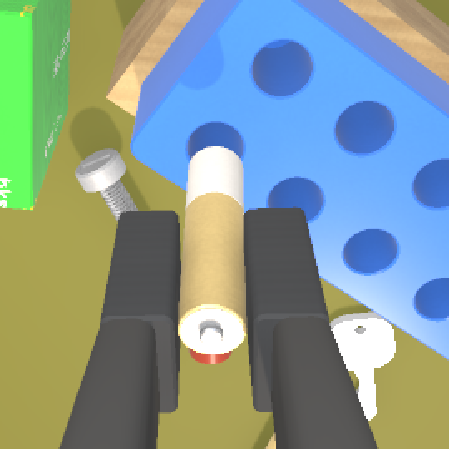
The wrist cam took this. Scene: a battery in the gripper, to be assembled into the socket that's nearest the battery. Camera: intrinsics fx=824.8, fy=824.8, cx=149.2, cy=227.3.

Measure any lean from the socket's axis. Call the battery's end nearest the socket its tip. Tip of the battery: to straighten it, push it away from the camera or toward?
Away
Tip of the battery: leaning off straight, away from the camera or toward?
Toward
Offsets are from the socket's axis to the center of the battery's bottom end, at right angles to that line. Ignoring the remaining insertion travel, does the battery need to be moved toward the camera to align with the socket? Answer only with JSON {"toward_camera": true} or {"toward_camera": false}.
{"toward_camera": false}
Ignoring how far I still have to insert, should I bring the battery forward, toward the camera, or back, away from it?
I should bring it back.
